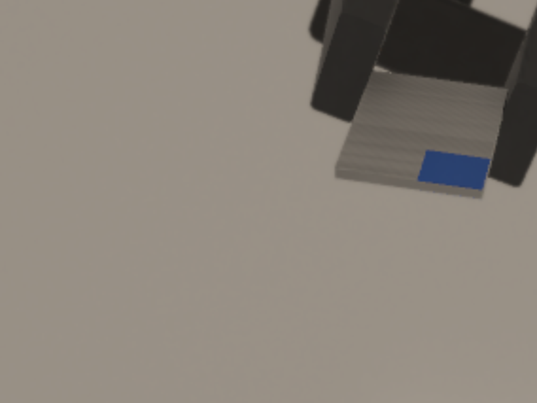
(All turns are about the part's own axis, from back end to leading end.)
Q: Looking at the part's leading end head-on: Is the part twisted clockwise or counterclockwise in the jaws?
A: counterclockwise
